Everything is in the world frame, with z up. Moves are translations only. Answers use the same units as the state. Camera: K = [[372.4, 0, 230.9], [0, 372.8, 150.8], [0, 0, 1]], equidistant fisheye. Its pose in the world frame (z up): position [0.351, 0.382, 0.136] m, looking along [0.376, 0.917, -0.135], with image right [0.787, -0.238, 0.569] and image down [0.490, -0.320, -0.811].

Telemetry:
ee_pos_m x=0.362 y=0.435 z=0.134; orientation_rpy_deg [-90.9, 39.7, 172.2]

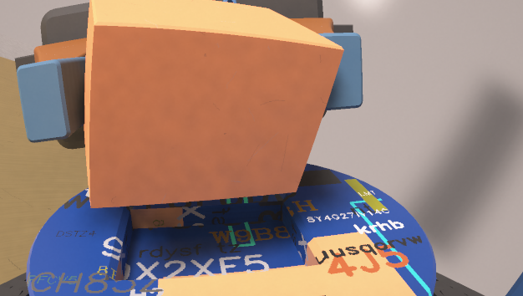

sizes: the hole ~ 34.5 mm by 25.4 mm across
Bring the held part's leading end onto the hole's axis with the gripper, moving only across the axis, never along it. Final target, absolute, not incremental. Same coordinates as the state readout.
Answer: x=0.366 y=0.434 z=0.137

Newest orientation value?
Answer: [-90.9, 39.7, 172.2]
